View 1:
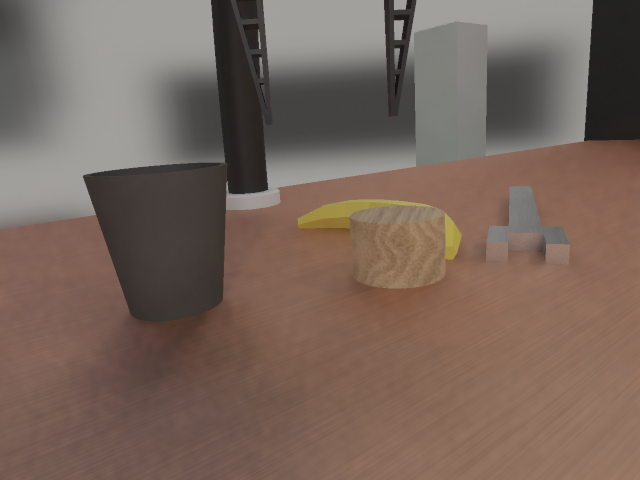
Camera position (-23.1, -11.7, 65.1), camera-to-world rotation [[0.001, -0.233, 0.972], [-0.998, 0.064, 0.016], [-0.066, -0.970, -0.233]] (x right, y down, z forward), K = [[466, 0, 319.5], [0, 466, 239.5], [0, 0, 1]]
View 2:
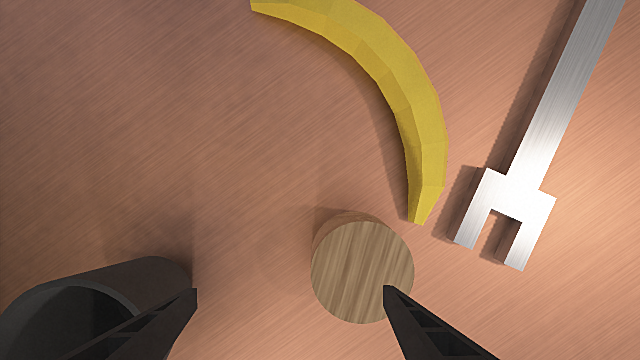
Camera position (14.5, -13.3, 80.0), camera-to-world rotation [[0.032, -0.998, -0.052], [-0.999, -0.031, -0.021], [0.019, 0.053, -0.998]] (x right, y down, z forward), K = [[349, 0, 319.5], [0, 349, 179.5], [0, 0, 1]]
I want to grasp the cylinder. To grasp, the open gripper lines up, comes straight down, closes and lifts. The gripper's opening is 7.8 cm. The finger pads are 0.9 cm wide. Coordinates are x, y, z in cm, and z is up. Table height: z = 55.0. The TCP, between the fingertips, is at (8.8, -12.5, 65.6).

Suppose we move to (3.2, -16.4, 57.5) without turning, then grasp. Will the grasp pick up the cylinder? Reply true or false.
false
